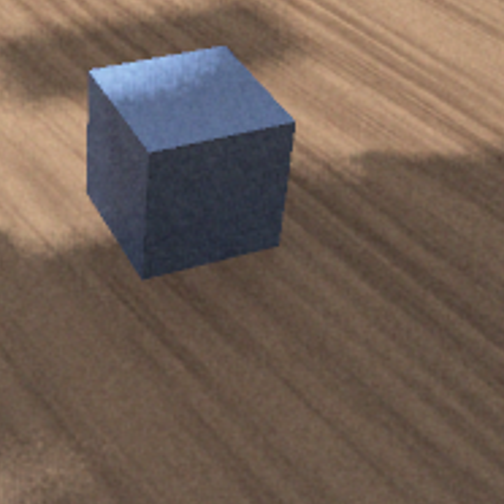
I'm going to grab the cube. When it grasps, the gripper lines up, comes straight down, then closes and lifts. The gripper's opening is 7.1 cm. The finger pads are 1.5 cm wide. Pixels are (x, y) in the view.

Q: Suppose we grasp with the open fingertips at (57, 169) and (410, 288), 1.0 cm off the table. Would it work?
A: No.
